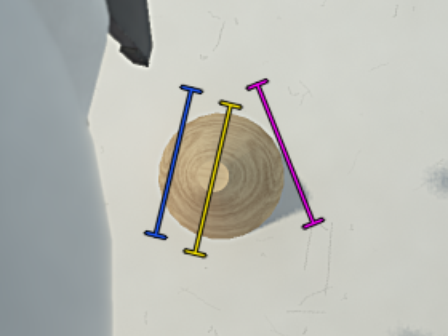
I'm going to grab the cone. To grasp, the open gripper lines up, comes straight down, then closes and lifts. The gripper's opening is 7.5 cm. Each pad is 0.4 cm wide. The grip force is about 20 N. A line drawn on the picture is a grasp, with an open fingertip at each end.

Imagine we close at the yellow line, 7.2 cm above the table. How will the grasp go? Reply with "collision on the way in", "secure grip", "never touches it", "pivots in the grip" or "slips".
secure grip
